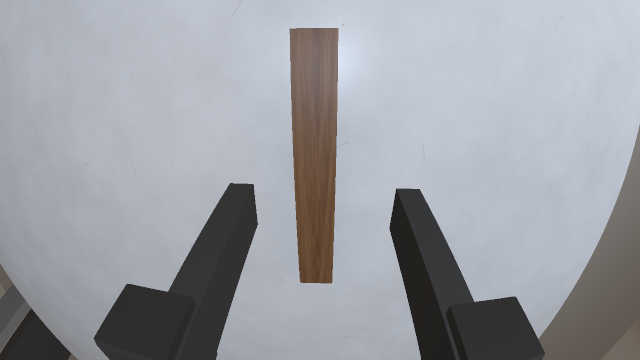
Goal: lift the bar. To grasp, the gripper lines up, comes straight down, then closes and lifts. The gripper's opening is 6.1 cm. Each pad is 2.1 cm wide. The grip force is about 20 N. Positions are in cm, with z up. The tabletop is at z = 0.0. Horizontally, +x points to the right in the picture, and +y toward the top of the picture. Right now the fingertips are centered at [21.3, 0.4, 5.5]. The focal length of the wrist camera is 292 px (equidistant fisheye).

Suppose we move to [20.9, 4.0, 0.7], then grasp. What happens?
It's held firmly, and lifts cleanly.

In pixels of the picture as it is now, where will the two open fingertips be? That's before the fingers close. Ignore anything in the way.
[262, 102] and [374, 105]

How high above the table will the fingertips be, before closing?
0.7 cm

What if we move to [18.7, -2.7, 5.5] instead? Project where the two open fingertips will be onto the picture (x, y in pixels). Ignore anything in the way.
[215, 253] and [332, 260]

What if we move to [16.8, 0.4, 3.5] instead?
[185, 182] and [295, 186]

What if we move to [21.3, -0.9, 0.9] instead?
[274, 183] and [375, 186]

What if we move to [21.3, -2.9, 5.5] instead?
[263, 259] and [383, 263]

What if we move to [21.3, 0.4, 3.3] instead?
[265, 181] and [384, 185]

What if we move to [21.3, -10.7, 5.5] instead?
[278, 339] and [367, 342]

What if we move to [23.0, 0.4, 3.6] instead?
[297, 184] and [417, 188]

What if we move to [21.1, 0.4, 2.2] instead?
[266, 172] and [377, 175]
